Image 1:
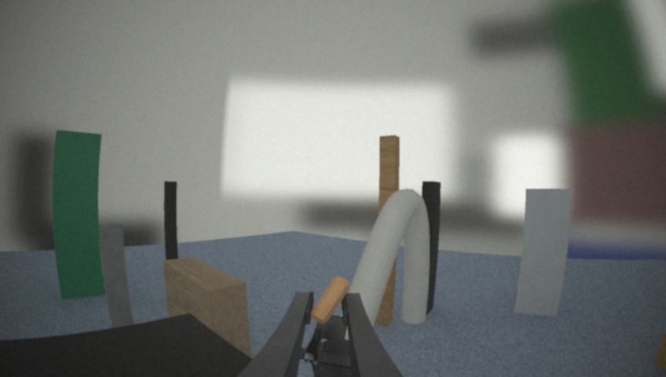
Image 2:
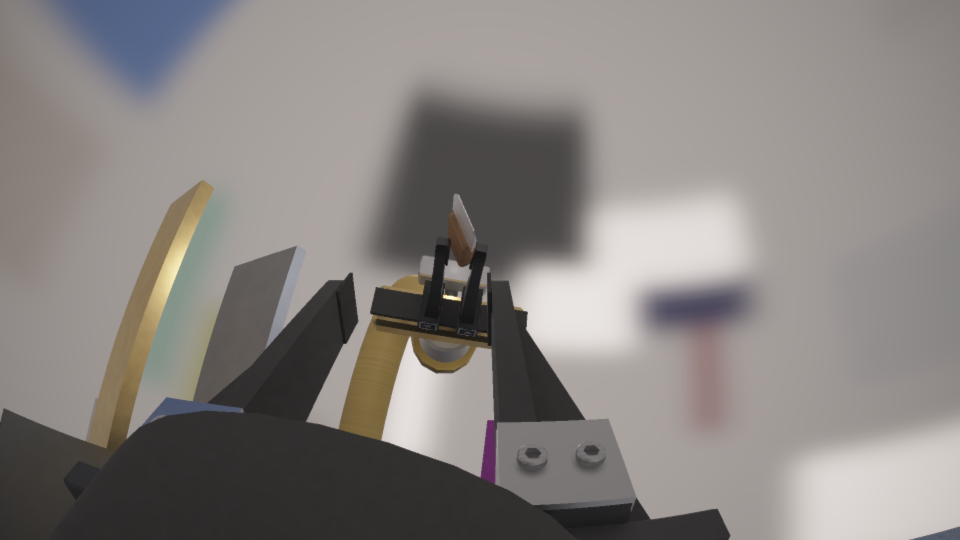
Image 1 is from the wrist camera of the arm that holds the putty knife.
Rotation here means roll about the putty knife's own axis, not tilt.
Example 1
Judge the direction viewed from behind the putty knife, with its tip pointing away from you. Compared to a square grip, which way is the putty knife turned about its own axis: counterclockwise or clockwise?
clockwise

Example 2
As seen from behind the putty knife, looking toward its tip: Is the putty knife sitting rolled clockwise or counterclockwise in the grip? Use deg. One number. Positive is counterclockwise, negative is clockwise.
-32
